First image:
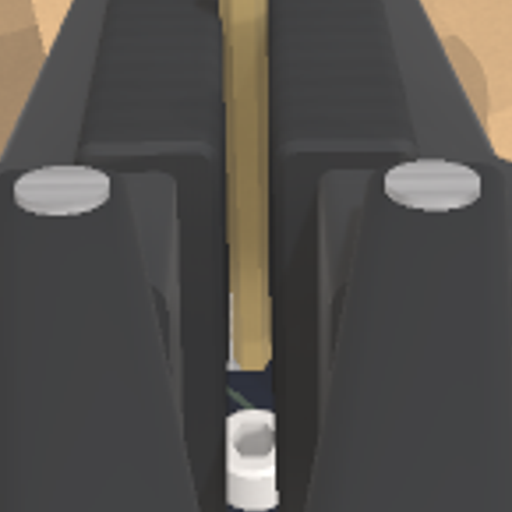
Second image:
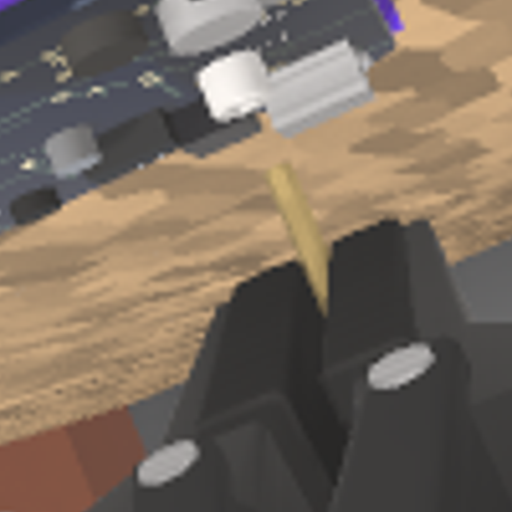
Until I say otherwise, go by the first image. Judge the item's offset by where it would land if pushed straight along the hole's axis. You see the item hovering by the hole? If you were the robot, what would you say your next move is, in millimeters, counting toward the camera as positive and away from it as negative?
+3 mm
